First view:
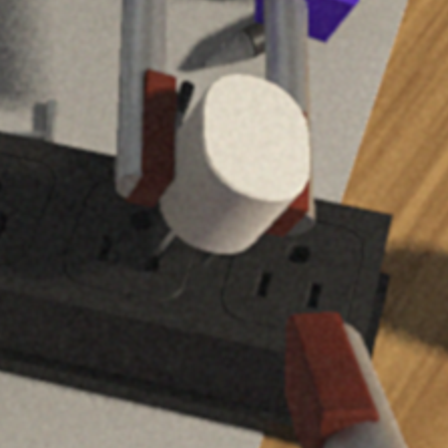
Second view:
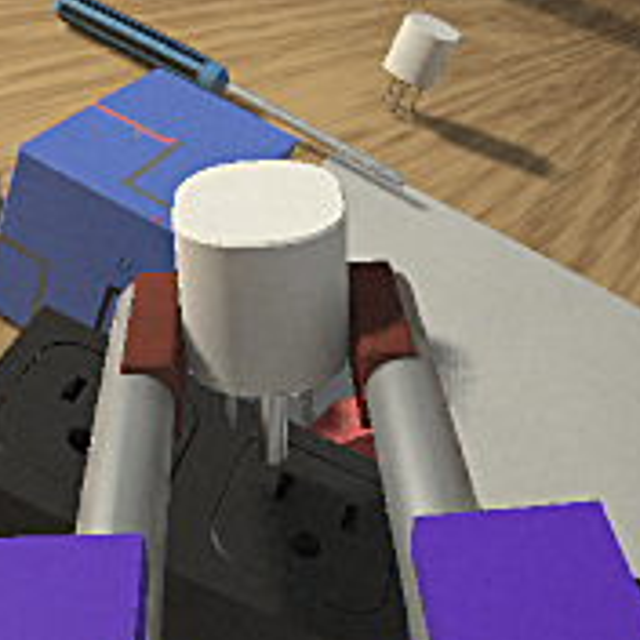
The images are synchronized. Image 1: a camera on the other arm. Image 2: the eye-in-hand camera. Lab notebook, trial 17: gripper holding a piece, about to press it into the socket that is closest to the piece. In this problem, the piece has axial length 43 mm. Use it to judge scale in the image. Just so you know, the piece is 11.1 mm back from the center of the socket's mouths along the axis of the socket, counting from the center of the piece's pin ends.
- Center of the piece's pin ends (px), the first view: x=180, y=230
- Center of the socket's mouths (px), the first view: x=135, y=237
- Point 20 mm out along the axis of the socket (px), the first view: x=131, y=187
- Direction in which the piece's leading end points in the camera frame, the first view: [-0.41, 0.33, 0.85]
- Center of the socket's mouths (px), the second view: x=312, y=520
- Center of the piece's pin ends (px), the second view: x=272, y=435
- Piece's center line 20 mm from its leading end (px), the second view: x=266, y=332
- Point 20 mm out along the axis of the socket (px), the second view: x=358, y=440
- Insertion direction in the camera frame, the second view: [-0.39, 0.75, 0.54]
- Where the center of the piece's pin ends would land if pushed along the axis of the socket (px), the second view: x=249, y=480
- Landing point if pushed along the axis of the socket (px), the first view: x=180, y=257
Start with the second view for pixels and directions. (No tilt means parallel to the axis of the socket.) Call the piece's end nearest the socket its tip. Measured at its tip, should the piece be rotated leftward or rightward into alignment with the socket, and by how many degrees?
Leftward, 24°
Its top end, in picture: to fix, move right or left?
right
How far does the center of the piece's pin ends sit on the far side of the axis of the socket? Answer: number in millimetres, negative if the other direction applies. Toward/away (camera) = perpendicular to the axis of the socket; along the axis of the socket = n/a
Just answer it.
1.5
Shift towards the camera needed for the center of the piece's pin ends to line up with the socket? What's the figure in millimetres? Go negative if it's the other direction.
1.5
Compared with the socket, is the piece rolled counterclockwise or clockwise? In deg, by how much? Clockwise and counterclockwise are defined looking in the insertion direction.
16° counterclockwise
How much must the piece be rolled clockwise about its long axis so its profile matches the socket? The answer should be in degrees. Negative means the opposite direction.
16
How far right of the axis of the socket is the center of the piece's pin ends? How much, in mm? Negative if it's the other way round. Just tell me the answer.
-12.7
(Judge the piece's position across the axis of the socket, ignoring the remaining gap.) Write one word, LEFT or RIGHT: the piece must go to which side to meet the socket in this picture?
RIGHT
